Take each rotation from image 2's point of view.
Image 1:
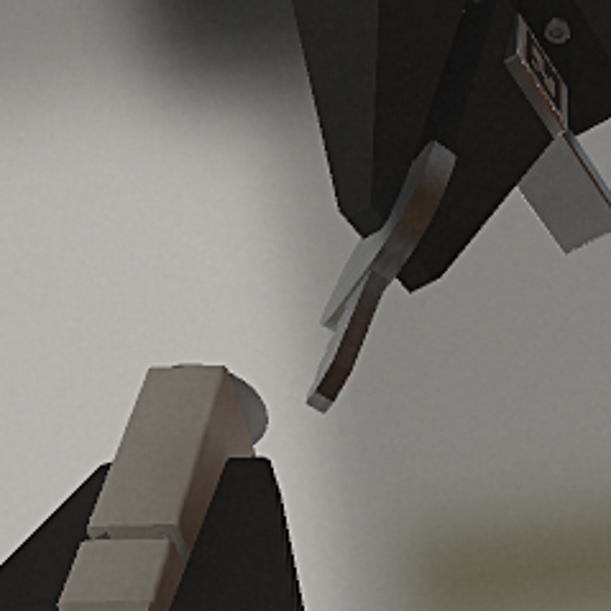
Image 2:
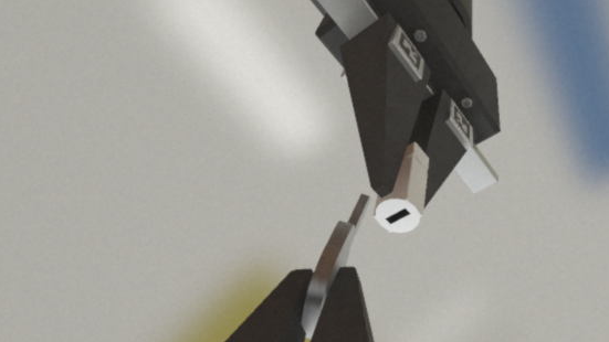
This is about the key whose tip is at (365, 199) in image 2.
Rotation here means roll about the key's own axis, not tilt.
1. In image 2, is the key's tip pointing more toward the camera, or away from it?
away

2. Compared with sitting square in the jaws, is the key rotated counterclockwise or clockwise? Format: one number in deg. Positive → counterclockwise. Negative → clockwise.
-24
